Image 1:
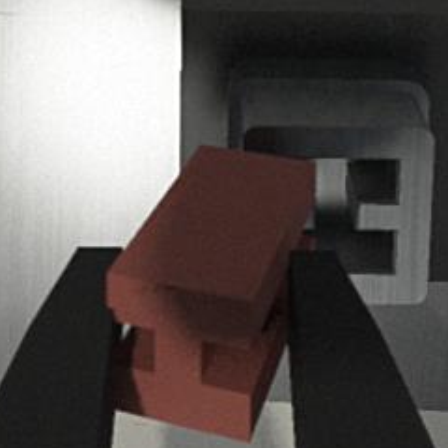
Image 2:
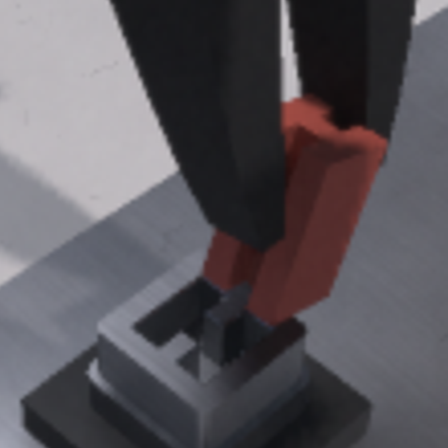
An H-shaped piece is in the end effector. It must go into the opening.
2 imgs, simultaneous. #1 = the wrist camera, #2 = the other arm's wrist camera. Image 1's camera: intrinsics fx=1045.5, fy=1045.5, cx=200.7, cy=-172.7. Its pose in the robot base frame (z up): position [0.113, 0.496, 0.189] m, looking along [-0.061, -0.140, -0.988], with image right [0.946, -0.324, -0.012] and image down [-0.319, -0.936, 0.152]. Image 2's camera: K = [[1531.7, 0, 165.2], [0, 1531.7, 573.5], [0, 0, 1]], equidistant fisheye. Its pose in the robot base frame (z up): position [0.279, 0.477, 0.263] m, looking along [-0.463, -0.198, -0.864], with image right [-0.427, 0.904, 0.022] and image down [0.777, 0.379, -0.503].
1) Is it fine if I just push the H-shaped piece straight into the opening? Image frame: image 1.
No. Tilt the H-shaped piece's rear end 17° right and 3° away from the camera, pivoting on its leading end. Move the H-shaped piece 12.1 mm right and 6.1 mm away from the camera. Then push it straight in.

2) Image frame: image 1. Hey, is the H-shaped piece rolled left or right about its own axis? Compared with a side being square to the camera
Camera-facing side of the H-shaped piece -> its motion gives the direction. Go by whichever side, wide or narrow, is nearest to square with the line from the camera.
left
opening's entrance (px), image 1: (336, 216)
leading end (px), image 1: (256, 209)
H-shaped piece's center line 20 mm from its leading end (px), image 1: (218, 281)
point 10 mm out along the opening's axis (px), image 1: (343, 251)
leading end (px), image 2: (265, 285)
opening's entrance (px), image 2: (202, 327)
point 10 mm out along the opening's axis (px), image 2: (204, 294)
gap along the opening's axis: 5.6 mm
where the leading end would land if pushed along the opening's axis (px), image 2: (263, 304)
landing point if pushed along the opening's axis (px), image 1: (255, 191)

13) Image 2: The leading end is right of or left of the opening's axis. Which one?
right

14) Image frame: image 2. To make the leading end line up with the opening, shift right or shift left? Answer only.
left
